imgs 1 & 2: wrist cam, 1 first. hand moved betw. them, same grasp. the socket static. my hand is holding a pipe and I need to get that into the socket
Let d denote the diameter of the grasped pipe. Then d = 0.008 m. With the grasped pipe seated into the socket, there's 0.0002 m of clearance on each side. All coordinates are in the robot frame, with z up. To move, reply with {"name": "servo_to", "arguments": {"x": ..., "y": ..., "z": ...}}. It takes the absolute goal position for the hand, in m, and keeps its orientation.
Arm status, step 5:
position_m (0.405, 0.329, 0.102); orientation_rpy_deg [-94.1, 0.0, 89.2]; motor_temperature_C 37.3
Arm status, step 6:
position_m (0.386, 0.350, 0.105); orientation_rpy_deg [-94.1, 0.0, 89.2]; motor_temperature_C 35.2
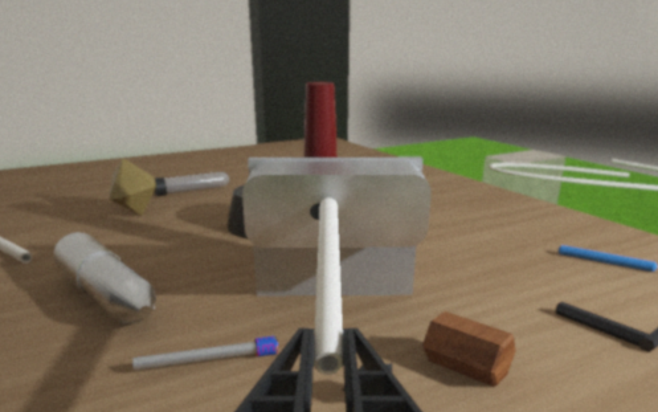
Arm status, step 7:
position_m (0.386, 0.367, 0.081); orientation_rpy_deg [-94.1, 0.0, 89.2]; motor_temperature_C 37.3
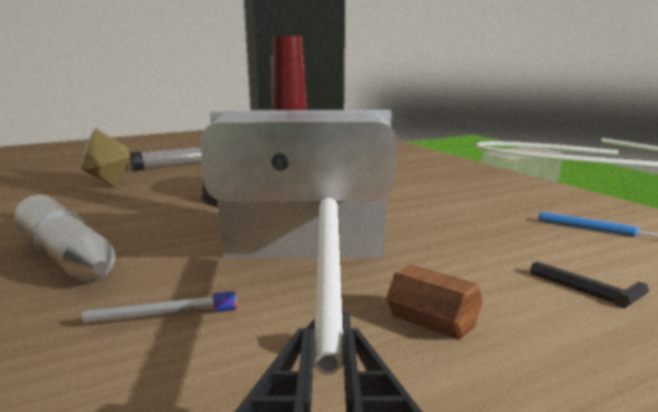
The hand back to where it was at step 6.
{"name": "servo_to", "arguments": {"x": 0.386, "y": 0.350, "z": 0.105}}
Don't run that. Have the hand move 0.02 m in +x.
{"name": "servo_to", "arguments": {"x": 0.406, "y": 0.367, "z": 0.081}}
